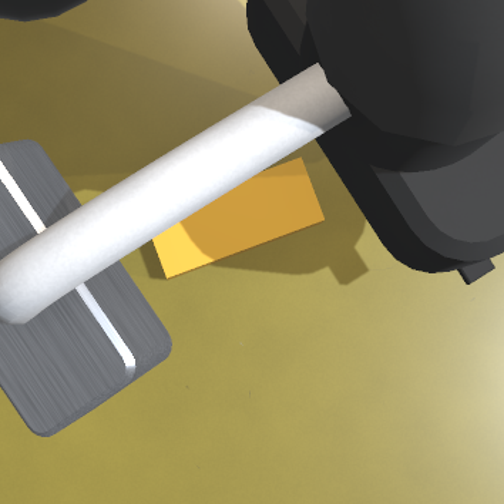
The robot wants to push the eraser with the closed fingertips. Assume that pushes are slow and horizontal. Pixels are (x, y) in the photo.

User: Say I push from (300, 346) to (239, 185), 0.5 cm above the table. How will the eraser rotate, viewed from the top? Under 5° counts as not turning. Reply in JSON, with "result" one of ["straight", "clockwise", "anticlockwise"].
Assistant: {"result": "anticlockwise"}
